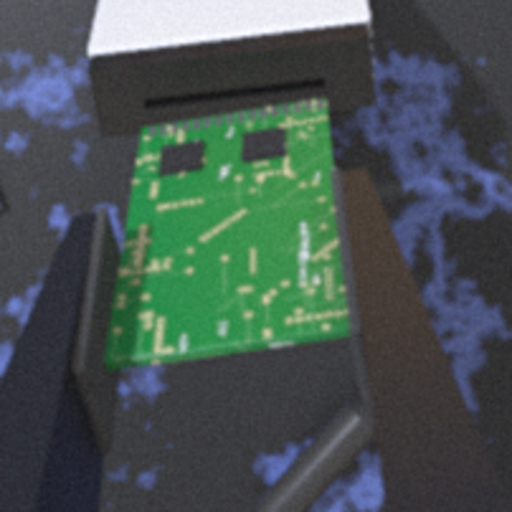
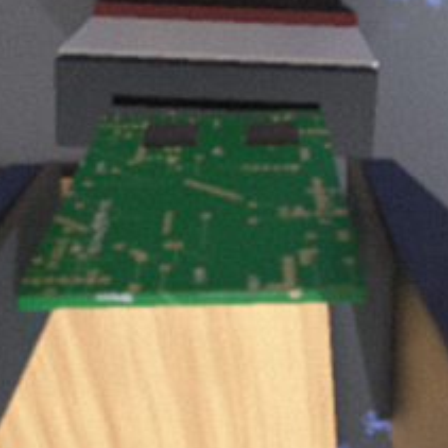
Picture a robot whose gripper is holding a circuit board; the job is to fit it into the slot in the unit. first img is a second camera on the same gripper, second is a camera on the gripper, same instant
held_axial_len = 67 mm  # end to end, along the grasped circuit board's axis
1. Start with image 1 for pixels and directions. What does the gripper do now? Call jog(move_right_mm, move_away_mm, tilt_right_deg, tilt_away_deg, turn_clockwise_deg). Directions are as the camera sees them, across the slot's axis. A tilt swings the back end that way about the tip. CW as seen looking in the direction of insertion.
jog(0.0, 0.0, 1, 2, 3)

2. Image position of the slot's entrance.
[234, 93]

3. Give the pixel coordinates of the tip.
[234, 116]

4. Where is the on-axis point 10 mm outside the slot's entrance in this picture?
[234, 120]

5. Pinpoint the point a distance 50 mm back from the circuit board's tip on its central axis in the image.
[229, 276]

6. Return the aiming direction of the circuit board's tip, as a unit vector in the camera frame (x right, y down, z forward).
[0.01, -0.50, 0.87]

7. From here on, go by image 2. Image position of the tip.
[214, 116]

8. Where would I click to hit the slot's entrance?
[216, 104]

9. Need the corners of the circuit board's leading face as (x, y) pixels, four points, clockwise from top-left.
[105, 113], [322, 109], [322, 120], [106, 123]

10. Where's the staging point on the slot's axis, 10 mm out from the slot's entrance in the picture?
[213, 118]

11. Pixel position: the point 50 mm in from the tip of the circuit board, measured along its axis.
[200, 234]

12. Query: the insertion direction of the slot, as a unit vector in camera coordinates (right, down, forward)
[-0.03, -0.31, 0.95]

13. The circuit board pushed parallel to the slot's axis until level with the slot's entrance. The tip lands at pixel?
[216, 104]

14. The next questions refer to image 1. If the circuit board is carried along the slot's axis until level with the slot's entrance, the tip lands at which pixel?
[234, 93]

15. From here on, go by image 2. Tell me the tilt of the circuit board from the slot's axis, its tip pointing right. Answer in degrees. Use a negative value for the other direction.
0

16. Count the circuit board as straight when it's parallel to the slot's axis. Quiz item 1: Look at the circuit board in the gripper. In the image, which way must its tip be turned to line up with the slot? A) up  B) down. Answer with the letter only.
B

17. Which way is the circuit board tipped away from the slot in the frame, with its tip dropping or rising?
rising
